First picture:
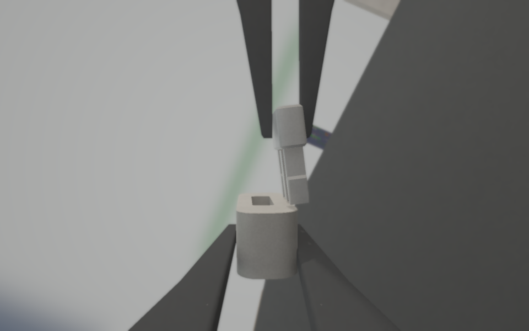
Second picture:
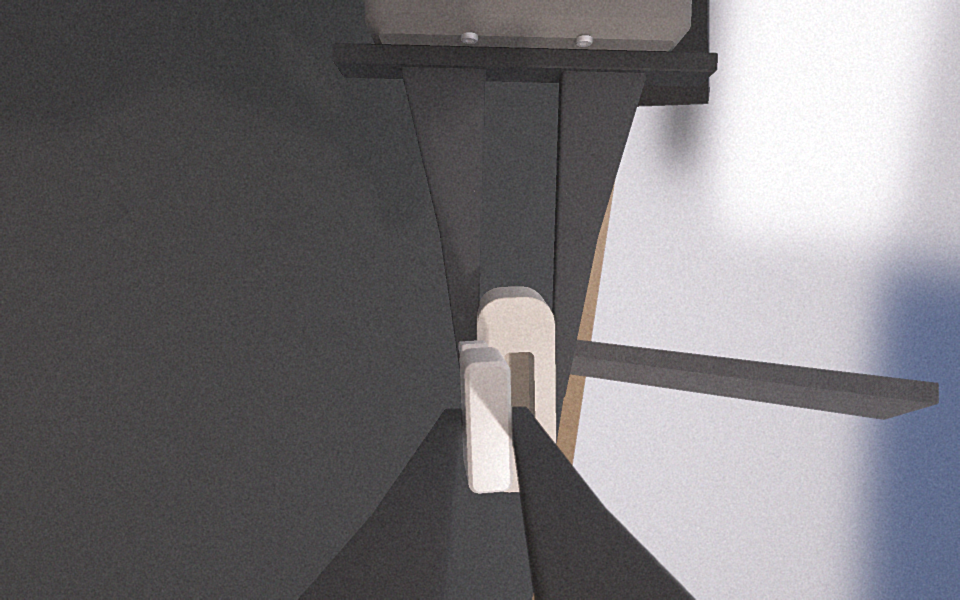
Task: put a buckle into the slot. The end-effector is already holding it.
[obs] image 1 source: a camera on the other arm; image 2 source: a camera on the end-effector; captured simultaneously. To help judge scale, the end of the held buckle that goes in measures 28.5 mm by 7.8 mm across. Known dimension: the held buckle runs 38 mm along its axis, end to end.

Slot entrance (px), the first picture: [261, 200]
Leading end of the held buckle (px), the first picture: [295, 199]
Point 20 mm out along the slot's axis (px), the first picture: [261, 155]
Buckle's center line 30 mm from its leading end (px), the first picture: [286, 130]
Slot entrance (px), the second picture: [520, 399]
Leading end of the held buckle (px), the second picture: [472, 382]
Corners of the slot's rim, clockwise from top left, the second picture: [504, 352], [534, 351], [535, 445], [506, 446]
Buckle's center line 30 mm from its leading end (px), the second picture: [485, 417]
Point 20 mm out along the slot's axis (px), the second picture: [525, 424]
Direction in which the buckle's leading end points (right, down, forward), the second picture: [-0.12, -0.15, 0.98]
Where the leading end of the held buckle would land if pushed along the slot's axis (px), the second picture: [472, 381]
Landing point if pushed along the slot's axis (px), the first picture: [295, 201]
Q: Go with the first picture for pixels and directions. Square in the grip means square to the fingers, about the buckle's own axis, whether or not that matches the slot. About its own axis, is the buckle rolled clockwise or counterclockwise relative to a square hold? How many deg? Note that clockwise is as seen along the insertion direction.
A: 0°
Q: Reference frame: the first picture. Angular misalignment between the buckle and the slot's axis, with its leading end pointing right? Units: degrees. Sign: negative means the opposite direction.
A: 7
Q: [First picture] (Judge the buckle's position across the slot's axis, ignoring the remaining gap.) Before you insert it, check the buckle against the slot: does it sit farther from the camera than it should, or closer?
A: Closer
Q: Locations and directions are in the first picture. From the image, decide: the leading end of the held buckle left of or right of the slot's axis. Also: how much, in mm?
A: Right, 15 mm
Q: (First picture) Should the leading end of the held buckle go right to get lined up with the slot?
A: No
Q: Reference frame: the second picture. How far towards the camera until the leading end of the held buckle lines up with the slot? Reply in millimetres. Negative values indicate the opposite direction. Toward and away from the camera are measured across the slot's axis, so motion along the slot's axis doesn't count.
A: -7
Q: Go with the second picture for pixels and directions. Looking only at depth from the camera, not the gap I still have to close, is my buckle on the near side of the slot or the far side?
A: It's on the near side.
